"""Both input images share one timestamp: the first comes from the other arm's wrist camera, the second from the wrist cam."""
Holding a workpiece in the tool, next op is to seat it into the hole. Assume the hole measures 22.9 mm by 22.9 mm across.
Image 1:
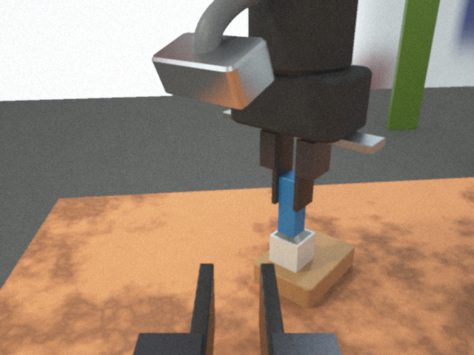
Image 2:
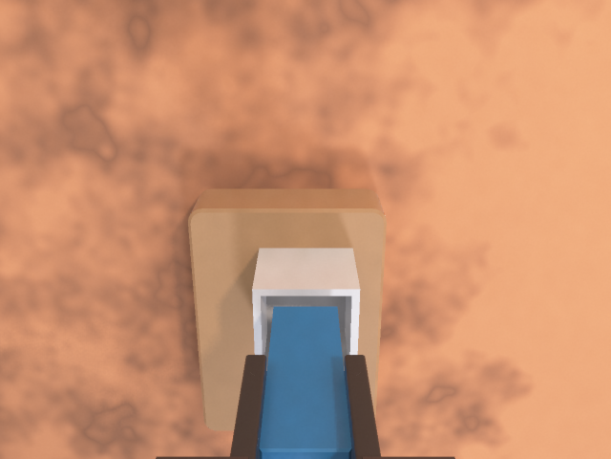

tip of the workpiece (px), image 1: [290, 231]
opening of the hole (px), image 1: [292, 233]
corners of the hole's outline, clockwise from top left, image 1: [273, 234], [288, 223], [312, 232], [297, 245]
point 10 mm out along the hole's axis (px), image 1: [293, 223]
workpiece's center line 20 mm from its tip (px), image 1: [291, 209]
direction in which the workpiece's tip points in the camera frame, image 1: [0.01, 0.91, 0.42]
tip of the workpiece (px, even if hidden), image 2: [305, 332]
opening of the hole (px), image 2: [306, 335]
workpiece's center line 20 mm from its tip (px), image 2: [305, 382]
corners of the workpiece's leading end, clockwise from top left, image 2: [275, 306], [335, 306], [334, 357], [276, 357]
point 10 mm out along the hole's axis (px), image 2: [306, 358]
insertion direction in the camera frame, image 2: [0.00, -0.38, 0.92]
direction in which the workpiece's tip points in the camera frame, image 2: [0.00, -0.38, 0.93]
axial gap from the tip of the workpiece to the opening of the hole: 4.4 mm
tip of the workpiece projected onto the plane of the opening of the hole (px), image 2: [305, 323]
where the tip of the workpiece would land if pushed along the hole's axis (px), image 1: [290, 235]

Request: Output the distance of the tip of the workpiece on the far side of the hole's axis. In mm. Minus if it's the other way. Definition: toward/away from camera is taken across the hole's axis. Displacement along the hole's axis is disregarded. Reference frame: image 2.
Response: -3.6

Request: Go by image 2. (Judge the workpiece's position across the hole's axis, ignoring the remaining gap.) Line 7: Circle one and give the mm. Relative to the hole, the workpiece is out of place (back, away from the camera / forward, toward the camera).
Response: Forward, toward the camera, 3.6 mm

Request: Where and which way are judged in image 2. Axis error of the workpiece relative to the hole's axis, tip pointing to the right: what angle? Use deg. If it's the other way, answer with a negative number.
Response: 0
